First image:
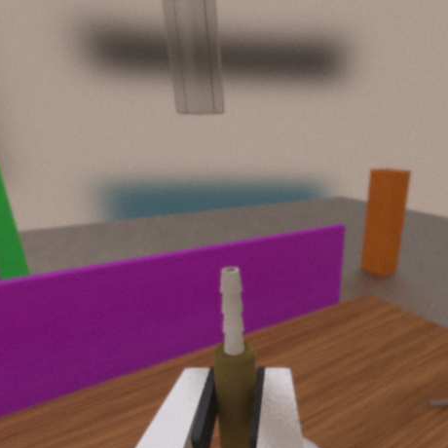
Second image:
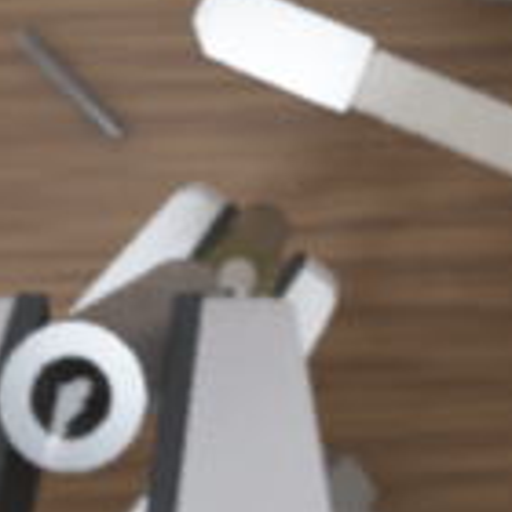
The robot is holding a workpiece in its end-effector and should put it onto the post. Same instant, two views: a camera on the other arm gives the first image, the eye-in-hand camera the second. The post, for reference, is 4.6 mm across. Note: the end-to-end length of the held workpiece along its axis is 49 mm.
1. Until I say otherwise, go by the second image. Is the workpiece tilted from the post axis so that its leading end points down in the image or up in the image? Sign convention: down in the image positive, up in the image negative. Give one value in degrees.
+1

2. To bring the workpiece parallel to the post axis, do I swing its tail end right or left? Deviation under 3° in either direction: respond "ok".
ok

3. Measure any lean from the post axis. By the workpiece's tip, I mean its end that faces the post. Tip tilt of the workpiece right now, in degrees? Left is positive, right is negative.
-2°

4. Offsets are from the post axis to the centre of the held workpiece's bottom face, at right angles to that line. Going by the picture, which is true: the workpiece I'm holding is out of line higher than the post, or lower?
higher

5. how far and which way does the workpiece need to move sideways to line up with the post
2.7 mm right
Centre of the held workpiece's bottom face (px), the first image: (201, 113)
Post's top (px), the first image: (230, 269)
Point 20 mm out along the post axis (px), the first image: (225, 170)
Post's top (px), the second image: (228, 296)
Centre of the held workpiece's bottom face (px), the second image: (179, 302)
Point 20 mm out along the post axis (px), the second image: (215, 321)
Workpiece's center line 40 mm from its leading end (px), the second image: (99, 372)
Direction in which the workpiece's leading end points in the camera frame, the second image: [0.02, 0.09, 1.00]
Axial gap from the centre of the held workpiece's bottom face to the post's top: 29.6 mm
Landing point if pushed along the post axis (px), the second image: (205, 268)
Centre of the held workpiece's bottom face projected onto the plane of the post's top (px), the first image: (212, 267)
